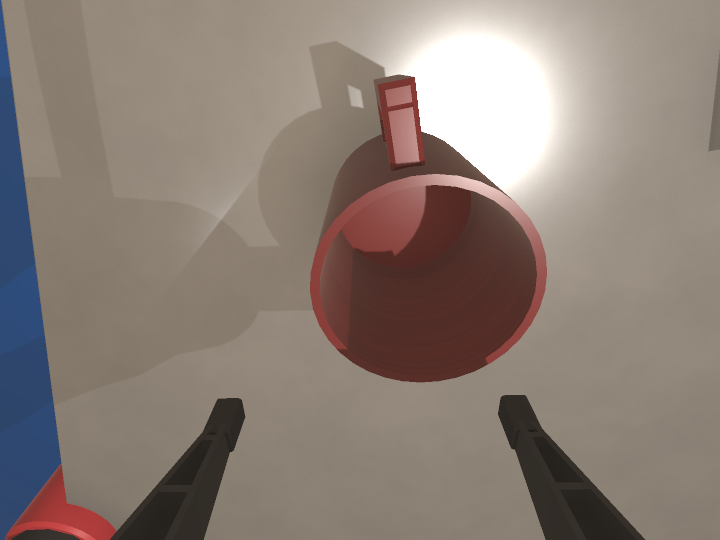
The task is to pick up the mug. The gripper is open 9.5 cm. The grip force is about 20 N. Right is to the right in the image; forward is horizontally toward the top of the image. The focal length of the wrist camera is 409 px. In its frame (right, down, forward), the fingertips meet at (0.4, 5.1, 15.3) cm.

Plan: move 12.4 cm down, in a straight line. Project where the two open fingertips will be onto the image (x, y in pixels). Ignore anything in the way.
(294, 265) and (442, 263)

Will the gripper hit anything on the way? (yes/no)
yes

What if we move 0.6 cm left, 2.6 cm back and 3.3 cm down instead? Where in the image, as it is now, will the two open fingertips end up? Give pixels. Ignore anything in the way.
(257, 397) and (458, 395)

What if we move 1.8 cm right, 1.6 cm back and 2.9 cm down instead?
(304, 387) and (514, 385)

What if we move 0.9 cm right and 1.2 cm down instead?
(275, 386) and (513, 383)

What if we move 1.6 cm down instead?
(254, 379) and (487, 376)

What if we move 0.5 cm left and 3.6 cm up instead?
(195, 498) and (519, 496)

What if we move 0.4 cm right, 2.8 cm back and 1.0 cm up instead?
(255, 482) and (504, 480)

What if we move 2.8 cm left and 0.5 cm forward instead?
(166, 396) and (423, 393)

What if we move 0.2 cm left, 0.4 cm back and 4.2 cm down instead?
(263, 348) and (466, 345)
